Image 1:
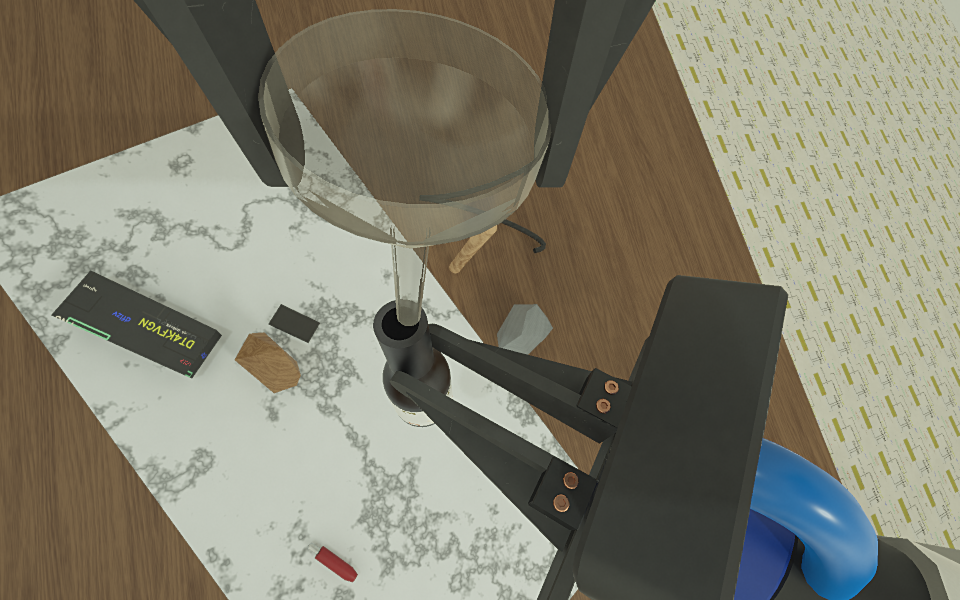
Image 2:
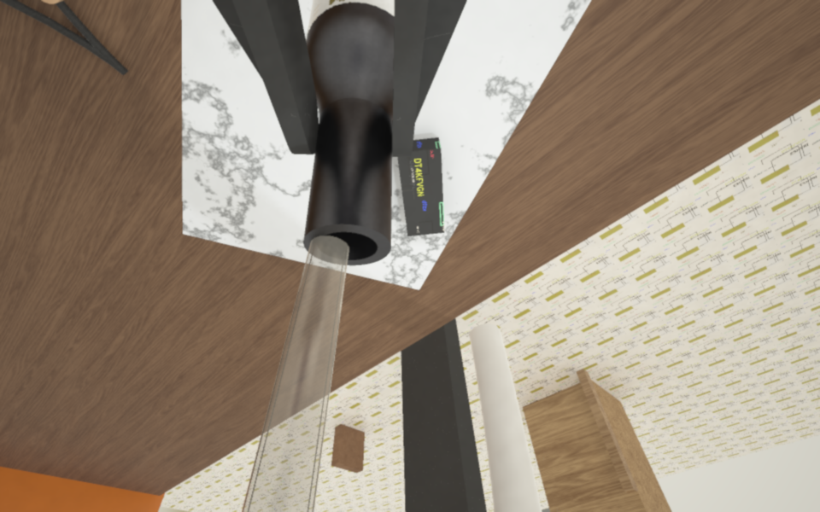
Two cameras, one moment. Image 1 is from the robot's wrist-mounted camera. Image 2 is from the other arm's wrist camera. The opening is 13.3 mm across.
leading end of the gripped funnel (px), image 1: [408, 315]
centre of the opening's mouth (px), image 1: [400, 323]
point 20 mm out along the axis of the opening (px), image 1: [392, 296]
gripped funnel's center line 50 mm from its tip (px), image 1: [410, 231]
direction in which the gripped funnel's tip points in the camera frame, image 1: [-0.15, 0.47, 0.87]
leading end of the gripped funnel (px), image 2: [329, 247]
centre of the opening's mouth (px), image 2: [347, 247]
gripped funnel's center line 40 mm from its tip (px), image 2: [290, 451]
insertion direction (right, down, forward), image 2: [-0.01, -0.89, 0.45]
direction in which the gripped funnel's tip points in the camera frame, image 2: [0.05, -0.84, 0.54]
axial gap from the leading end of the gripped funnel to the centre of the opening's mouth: 1 mm
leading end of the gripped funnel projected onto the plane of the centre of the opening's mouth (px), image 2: [330, 244]
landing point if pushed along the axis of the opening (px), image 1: [408, 316]
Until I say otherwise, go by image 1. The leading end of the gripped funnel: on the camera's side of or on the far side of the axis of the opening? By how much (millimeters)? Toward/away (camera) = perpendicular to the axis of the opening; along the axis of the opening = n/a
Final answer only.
far side, 2 mm
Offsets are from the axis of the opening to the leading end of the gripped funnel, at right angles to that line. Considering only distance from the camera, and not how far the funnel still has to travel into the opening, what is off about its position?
It is too far from the camera
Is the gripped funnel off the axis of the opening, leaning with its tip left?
yes
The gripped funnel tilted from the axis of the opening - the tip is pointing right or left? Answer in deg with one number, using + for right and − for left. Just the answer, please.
-6.6
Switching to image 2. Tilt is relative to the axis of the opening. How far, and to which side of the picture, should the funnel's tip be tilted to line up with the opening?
4.4° to the left
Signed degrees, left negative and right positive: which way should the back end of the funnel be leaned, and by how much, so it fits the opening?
+4.4°
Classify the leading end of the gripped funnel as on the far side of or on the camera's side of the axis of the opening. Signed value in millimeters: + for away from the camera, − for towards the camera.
-1
